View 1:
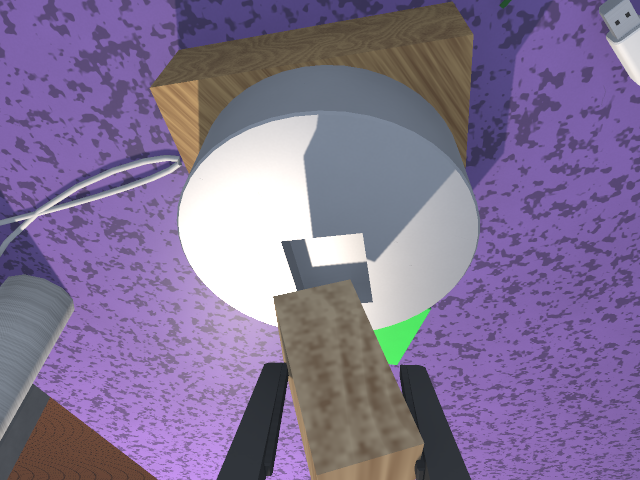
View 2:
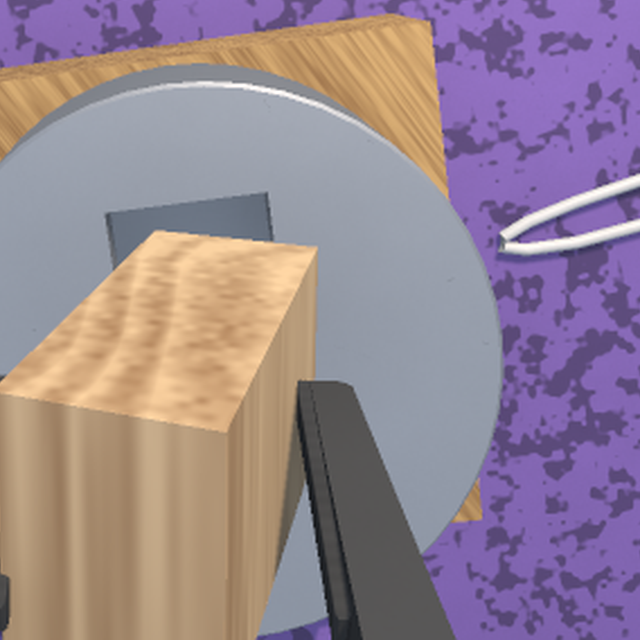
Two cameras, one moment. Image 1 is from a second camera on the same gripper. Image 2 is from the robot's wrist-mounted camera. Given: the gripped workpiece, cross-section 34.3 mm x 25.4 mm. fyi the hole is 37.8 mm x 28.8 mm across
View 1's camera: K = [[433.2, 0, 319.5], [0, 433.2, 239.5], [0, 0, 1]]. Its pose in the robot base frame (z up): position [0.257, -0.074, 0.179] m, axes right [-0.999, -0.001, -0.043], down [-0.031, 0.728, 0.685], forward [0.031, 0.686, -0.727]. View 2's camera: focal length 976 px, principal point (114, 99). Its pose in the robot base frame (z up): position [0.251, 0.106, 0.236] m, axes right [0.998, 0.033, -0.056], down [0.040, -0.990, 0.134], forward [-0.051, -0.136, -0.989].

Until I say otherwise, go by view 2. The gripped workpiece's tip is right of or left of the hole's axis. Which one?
Right
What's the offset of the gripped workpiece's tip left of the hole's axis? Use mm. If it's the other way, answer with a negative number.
-4.7
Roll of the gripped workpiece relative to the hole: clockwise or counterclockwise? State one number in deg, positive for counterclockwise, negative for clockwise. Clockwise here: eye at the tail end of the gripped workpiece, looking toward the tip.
-8
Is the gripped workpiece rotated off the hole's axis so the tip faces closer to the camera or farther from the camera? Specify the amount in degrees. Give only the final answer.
Closer, 1°
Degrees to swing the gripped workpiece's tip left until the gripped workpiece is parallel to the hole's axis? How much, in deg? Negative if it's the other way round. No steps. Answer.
18
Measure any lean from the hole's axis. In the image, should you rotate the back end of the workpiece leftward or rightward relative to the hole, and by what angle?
Rightward, 18°
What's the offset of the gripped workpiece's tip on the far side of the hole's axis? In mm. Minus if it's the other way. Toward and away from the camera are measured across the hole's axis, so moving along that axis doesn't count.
-0.9
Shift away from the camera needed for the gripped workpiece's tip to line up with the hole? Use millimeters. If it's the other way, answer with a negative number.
0.9
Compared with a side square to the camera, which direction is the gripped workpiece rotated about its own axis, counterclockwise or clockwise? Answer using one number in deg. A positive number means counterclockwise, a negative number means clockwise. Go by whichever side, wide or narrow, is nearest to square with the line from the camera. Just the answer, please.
27
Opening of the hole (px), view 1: (329, 273)
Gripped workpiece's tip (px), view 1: (314, 322)
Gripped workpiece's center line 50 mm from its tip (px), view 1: (362, 469)
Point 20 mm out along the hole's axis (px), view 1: (328, 317)
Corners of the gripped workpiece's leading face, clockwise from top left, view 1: (272, 296), (350, 279), (350, 344), (283, 360)
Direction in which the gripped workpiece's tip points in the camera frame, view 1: [-0.25, -0.61, 0.75]
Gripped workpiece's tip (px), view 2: (233, 343)
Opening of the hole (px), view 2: (200, 305)
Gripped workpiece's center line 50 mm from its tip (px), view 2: (123, 533)
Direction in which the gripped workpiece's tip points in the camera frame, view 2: [0.35, -0.18, 0.92]
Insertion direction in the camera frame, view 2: [0.06, -0.13, 0.99]
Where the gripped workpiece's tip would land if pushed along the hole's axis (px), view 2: (225, 298)
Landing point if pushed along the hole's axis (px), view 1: (317, 276)
